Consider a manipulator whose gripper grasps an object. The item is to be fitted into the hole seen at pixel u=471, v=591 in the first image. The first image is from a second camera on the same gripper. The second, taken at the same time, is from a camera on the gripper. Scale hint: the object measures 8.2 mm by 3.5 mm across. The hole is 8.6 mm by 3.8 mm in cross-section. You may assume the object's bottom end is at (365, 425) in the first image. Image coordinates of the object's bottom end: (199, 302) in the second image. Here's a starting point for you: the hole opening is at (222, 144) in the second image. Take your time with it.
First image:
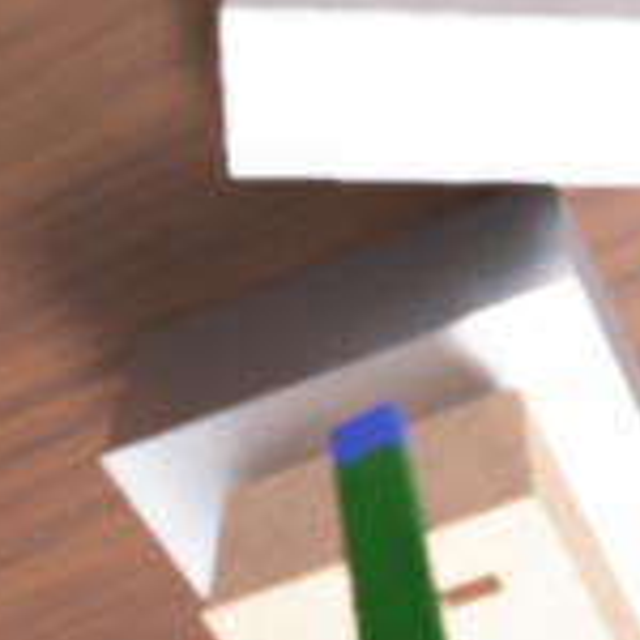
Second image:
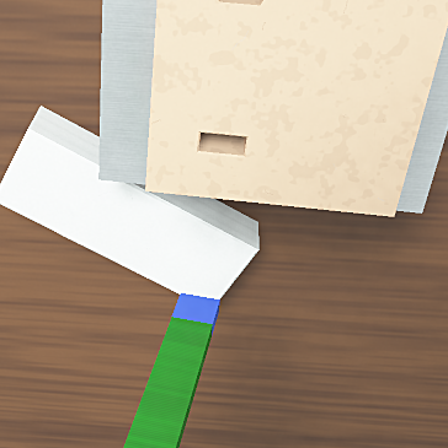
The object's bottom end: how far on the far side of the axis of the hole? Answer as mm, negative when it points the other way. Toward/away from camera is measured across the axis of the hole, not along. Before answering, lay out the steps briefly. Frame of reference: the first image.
The first image: tip at (365, 425), hole at (471, 591)
The second image: tip at (199, 302), hole at (222, 144)
Let g be the gap along the axis, d the offset away from the first image's camera, and s the offset to the right in the first image
s ≈ -13.2 mm
In the first image it looks -20.0 mm out along the axis: 0.69 g + 0.72 d + 0.04 s = -20.0
In the second image it looks 32.5 mm out along the axis: 0.44 g - 0.8 d - 0.4 s = 32.5
Solving: g = 4.6 mm, d = -31.5 mm
Answer: -31.5

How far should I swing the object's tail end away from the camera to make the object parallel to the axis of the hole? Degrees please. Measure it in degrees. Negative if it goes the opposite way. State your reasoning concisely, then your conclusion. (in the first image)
If it were straight, the object would be seen about 37° from end-on
It's seen about 33° from end-on
Its tail end leans 37 - 33 = 4° towards the camera, so its tip points away from the camera
Answer: +4

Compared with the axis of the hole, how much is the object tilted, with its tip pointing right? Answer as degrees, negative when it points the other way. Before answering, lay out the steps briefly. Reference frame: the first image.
Tip at (365, 425)
30 mm back along its center line: (393, 587)
If it were straight, that would be at (356, 606)
The difference has a component of 37.7 px right
At about 10.02 px/mm, that's 37.7 / 10.02 = 3.8 mm
Its tail end leans asin(3.8 / 30) = 7° that way, so its tip points left
Answer: -7

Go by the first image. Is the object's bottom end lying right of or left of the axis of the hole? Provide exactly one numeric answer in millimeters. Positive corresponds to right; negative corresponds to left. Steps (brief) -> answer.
Tip at (365, 425), hole at (471, 591)
Gap along the axis ≈ 4.5 mm
Pushed straight in, it lands at (366, 402)
Its miss has a component of 103.6 px left
Scale that way ≈ 7.84 px/mm
Offset = 103.6 / 7.84 = 13.2 mm
Answer: -13.2

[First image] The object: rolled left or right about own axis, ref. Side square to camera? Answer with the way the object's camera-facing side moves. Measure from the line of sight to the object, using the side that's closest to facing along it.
left

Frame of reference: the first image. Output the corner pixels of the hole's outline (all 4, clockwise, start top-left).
(436, 592), (495, 571), (506, 591), (447, 611)

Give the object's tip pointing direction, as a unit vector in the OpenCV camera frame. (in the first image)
[-0.18, -0.46, 0.87]

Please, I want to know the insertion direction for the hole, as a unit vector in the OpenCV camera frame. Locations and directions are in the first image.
[-0.06, -0.53, 0.85]

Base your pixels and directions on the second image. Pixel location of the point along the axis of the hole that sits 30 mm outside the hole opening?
(216, 231)

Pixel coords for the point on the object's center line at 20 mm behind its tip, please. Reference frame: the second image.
(178, 367)

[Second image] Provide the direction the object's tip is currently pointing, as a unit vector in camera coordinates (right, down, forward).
[0.25, -0.55, 0.79]

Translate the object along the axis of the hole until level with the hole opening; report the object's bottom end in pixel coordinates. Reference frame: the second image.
(200, 289)

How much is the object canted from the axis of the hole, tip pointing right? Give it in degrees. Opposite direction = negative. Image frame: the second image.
+8

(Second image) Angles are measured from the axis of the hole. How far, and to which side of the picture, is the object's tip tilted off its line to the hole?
8° to the right
